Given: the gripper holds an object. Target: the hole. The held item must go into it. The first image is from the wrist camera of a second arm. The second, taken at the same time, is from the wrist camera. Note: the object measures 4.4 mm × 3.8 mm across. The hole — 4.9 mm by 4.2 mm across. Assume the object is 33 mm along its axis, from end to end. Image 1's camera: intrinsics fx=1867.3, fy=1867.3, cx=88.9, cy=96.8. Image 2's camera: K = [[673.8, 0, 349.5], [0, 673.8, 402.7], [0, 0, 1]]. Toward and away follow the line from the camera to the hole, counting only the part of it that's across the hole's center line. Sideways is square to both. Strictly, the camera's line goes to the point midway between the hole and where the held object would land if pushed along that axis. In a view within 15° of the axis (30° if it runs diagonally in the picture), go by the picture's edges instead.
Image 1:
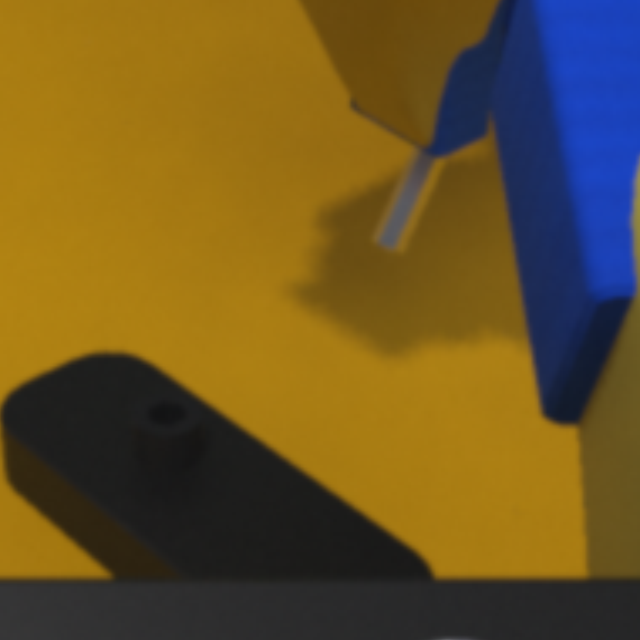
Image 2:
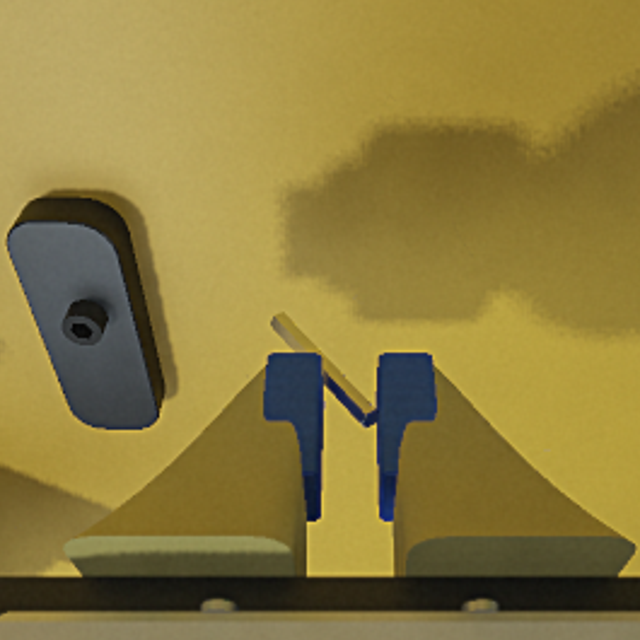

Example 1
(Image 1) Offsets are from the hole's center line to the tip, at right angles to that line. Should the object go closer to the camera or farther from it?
Closer
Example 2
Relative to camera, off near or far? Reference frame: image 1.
Far
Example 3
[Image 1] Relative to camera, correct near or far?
Near
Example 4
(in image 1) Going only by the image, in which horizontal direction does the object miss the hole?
Rightward
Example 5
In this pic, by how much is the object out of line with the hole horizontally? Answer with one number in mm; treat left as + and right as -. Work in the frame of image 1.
-27 mm
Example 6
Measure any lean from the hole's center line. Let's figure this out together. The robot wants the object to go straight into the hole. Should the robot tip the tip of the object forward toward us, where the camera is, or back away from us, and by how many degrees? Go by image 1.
Back away from us, 25 degrees.
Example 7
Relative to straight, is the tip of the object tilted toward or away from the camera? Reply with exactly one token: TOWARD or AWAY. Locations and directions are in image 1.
TOWARD
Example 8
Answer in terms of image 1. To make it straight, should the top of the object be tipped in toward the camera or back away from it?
It should be tipped 25 degrees in toward the camera.
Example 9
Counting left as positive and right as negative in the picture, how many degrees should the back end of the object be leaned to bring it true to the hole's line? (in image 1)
25°
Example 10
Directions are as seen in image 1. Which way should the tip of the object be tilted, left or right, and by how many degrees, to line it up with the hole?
Right, 25 degrees
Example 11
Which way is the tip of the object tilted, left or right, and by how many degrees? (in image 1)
Left, 25 degrees
